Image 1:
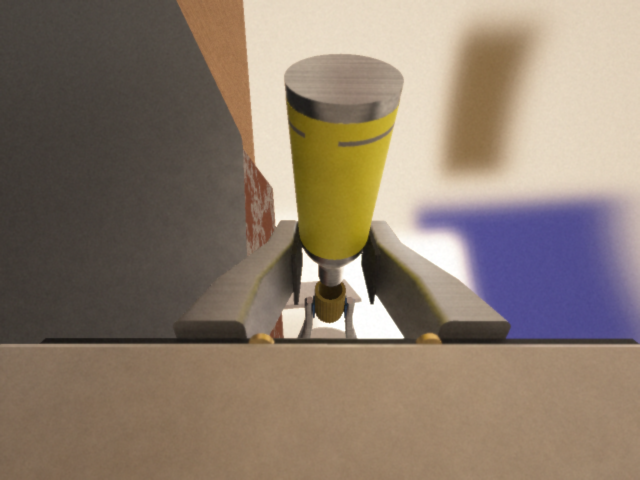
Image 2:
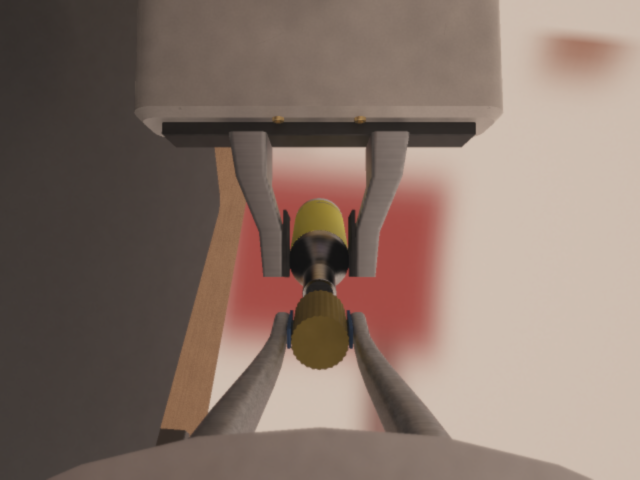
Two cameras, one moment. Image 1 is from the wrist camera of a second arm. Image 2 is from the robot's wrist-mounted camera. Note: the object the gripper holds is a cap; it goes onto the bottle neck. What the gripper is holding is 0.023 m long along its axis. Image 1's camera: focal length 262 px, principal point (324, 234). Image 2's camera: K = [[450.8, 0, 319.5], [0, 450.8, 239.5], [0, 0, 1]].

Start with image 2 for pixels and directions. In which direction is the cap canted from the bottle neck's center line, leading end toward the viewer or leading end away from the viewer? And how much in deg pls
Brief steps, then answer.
If it were straight, the cap would be seen about 29° from end-on
It's seen about 22° from end-on
Its tail end leans 29 - 22 = 7° toward the viewer, so its leading end points away from the viewer
Answer: away, 7°
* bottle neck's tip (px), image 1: (330, 274)
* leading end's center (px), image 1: (330, 289)
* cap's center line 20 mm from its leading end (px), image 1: (329, 307)
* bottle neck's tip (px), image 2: (319, 294)
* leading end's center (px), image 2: (320, 314)
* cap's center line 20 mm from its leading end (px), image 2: (320, 338)
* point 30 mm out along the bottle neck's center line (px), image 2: (319, 336)
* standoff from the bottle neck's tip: 15.7 mm
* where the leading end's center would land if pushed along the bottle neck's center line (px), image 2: (319, 293)
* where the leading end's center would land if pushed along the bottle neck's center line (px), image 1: (331, 275)
